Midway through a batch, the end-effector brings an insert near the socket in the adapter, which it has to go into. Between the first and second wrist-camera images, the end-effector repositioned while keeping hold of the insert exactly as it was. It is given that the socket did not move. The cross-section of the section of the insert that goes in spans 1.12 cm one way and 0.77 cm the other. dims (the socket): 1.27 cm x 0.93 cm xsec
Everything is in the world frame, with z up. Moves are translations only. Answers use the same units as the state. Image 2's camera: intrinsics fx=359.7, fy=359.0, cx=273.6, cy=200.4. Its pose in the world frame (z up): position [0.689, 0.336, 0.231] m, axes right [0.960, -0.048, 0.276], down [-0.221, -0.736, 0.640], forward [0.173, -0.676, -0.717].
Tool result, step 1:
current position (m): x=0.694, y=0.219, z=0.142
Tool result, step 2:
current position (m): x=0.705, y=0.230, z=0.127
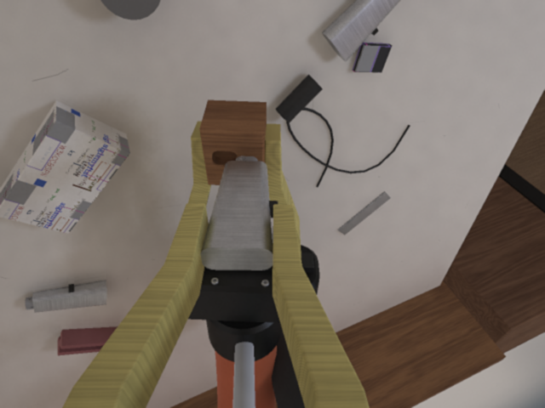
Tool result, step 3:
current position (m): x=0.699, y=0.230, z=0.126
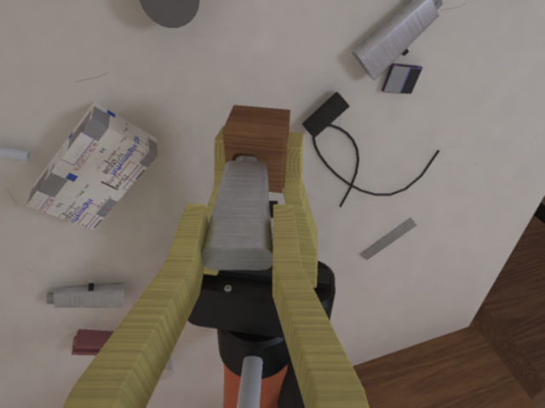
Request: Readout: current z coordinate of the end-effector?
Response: 0.126
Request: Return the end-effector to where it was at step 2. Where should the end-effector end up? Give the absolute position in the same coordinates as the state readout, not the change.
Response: x=0.705, y=0.230, z=0.127
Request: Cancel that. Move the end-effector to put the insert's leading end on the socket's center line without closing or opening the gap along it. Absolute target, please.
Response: x=0.698, y=0.229, z=0.125
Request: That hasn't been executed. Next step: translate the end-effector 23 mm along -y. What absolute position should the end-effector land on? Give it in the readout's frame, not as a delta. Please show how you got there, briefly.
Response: Now at x=0.699, y=0.230, z=0.126
Move by x=0.000, y=-0.023, z=0.000
x: 0.699 + 0.000 = 0.699
y: 0.230 - 0.023 = 0.207
z: 0.126 + 0.000 = 0.126
Final answer: x=0.699, y=0.207, z=0.126
